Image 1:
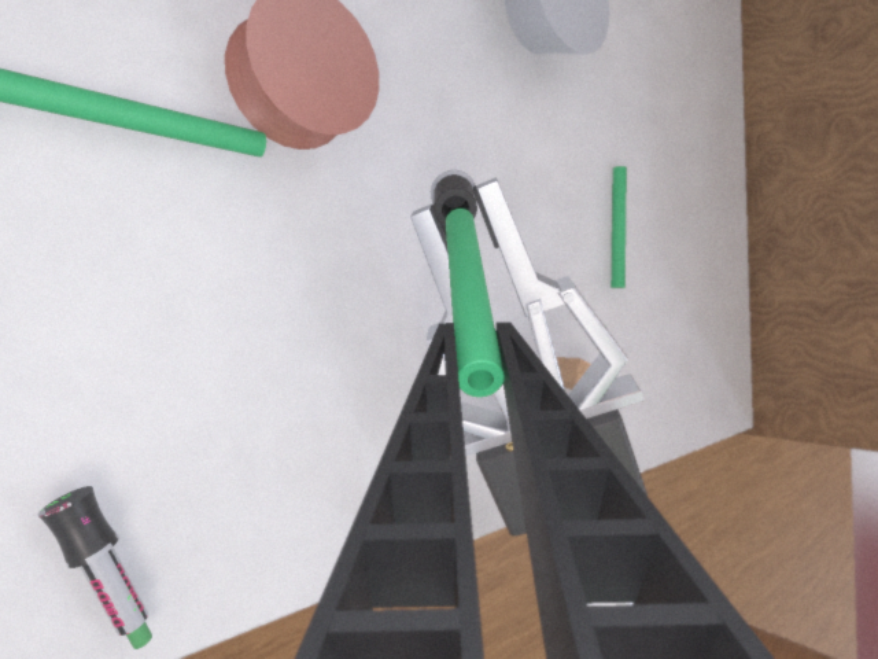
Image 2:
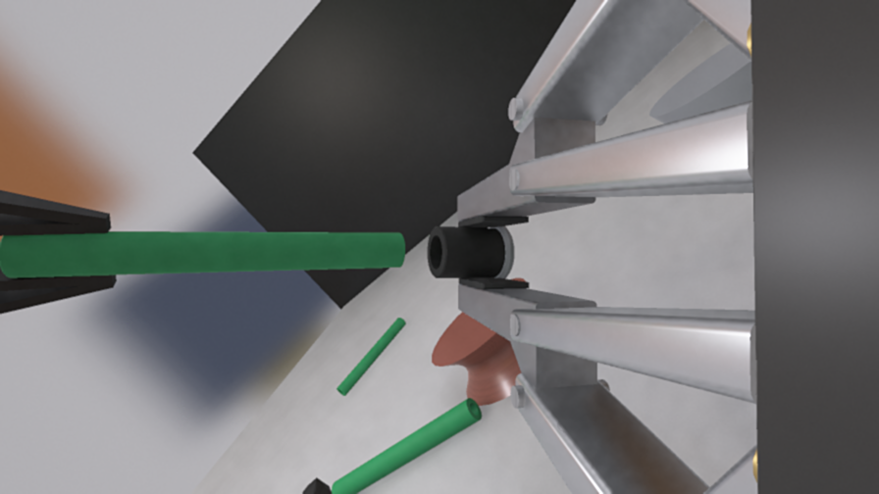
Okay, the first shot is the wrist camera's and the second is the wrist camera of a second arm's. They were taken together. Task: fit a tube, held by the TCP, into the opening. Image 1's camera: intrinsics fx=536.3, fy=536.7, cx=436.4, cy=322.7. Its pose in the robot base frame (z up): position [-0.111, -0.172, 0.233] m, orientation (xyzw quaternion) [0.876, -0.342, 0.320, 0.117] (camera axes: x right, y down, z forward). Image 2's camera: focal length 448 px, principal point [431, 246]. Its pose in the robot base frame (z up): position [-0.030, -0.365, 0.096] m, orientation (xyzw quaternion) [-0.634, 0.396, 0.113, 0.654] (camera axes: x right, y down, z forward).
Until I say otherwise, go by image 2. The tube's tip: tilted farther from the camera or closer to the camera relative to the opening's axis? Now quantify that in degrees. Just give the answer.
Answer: 3.0° farther

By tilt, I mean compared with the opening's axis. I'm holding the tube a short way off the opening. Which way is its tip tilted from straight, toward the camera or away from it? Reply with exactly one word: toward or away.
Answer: away

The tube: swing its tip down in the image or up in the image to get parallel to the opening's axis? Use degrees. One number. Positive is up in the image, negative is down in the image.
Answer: -1.0

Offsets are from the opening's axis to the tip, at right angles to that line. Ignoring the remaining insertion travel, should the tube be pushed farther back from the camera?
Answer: Yes.

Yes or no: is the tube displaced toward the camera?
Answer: Yes
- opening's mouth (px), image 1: [455, 209]
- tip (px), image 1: [459, 222]
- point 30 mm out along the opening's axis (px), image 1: [459, 236]
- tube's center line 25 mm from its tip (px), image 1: [463, 251]
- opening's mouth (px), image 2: [435, 252]
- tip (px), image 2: [399, 250]
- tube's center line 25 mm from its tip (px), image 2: [317, 251]
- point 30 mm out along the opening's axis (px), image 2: [342, 251]
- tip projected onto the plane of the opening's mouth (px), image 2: [437, 250]
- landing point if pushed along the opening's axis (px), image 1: [458, 211]

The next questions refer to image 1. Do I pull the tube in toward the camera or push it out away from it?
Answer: Pull it in toward the camera, 1 mm.
